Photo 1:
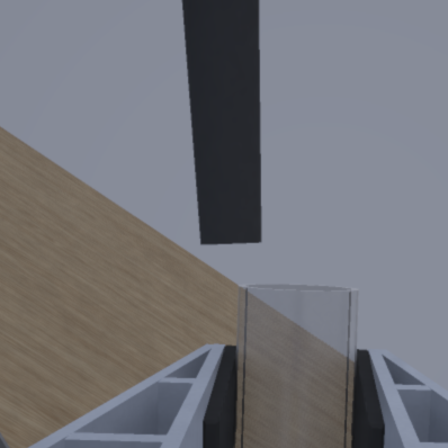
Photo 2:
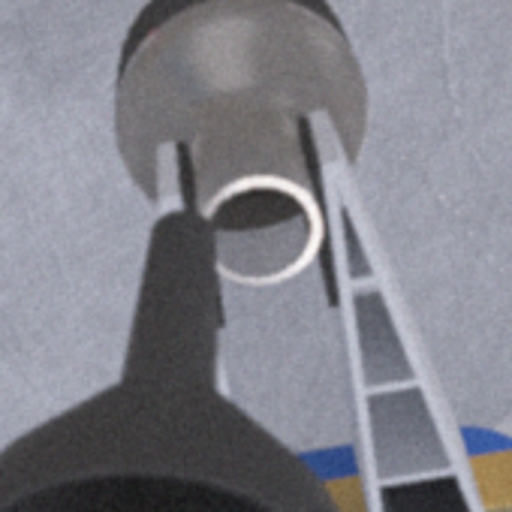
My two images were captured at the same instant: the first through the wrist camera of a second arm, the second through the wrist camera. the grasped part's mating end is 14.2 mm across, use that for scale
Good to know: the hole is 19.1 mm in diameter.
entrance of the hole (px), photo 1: (298,287)
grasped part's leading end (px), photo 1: (231,243)
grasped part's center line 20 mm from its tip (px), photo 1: (226,136)
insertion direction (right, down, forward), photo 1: [-0.03, 1.00, 0.04]
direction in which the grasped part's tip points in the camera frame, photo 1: [0.04, 1.00, 0.04]
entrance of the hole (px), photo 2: (259,232)
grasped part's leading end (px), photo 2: (183,238)
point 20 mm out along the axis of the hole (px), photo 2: (269,293)
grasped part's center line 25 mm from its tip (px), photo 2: (175,321)
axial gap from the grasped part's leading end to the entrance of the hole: 7 mm
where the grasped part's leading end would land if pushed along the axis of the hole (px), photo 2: (182,217)
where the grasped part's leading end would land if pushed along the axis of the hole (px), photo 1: (230,283)
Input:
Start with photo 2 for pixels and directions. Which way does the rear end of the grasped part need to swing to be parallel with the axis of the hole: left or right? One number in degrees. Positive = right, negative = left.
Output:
4
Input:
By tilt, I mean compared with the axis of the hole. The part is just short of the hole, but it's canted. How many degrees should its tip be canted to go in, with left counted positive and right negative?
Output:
+4°
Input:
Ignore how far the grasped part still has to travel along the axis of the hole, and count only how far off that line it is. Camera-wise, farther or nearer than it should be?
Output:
Nearer
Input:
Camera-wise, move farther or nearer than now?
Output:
Farther
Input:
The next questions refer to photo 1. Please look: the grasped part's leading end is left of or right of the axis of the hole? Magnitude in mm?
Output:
13 mm left
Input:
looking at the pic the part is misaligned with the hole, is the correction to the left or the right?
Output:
to the right
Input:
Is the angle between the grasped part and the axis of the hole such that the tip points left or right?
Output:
right
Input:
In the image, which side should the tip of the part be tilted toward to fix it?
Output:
Left
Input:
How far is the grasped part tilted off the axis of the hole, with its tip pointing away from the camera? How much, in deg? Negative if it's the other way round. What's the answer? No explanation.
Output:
0
